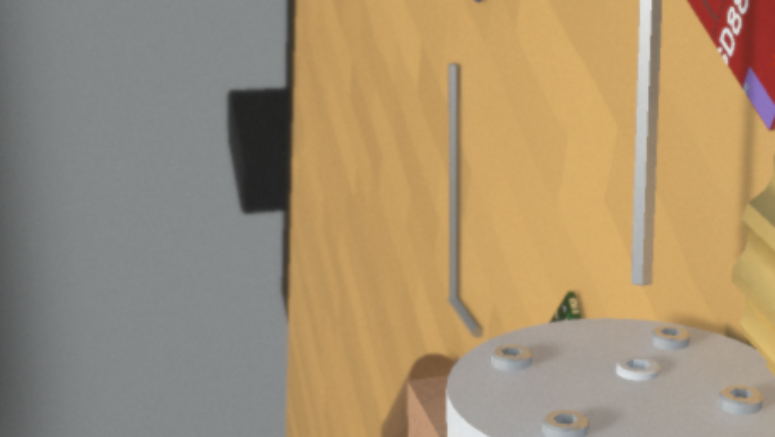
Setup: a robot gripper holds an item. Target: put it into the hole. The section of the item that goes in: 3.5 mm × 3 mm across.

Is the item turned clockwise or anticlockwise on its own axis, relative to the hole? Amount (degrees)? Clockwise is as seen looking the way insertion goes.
Can't tell exactly from this view: somewhere between 49° clockwise and 16° clockwise. A closer look or another angle would help.

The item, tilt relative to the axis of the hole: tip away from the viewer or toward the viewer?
toward

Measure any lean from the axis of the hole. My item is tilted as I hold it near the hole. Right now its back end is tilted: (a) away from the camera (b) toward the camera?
a

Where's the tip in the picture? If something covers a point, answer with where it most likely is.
[641, 282]

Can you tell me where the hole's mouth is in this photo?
[638, 364]

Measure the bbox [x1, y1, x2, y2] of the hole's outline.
[625, 359, 650, 369]

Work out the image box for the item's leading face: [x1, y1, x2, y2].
[631, 279, 652, 286]

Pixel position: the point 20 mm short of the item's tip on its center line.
[646, 147]

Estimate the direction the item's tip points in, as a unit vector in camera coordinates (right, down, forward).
[-0.02, 0.97, 0.24]

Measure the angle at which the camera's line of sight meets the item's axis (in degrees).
73°

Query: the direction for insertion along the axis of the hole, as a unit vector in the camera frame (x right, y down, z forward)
[-0.02, 0.95, 0.30]

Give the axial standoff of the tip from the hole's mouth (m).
0.0128 m

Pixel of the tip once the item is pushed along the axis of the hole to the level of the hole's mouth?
[638, 363]

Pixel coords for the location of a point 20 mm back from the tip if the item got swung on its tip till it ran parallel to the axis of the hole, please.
[646, 149]
